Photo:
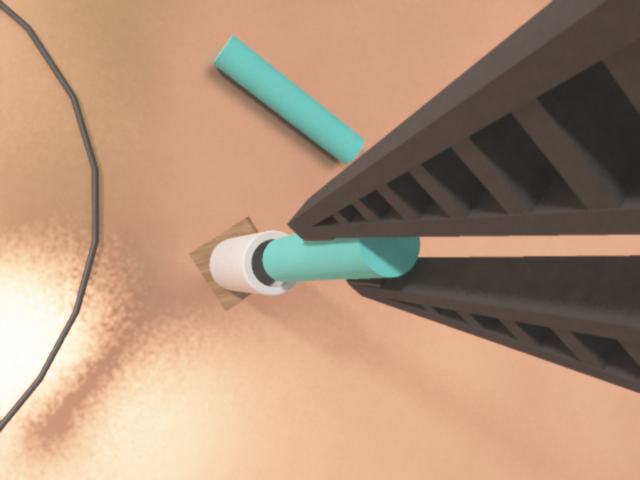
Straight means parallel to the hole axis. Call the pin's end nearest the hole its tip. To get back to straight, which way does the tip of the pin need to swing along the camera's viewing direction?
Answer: Toward the camera

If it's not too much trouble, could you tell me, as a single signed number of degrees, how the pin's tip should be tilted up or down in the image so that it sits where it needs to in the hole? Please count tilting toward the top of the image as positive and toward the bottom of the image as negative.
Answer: +2.0°

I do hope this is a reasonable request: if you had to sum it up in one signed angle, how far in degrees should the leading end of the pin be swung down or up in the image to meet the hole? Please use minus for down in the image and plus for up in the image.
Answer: +2.0°

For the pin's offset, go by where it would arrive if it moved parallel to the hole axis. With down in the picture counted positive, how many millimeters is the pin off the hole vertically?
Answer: -0.8 mm

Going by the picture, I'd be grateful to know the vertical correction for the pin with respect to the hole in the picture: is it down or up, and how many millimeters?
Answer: Down, 0.8 mm

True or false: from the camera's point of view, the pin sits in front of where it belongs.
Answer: False

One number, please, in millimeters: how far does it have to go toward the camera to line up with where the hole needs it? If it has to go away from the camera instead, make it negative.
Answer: +0.8 mm
